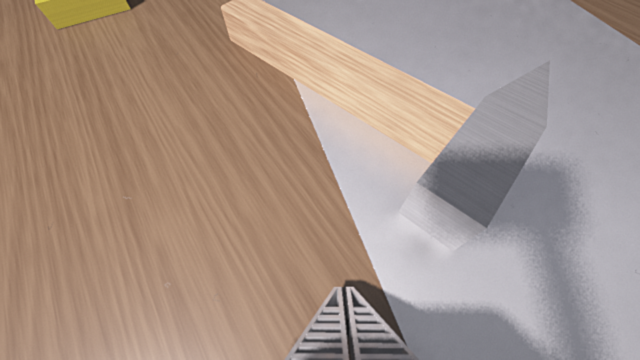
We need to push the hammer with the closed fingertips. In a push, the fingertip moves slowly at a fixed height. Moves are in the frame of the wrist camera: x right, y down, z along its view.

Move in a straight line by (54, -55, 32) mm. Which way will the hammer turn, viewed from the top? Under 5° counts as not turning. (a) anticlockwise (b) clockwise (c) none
c
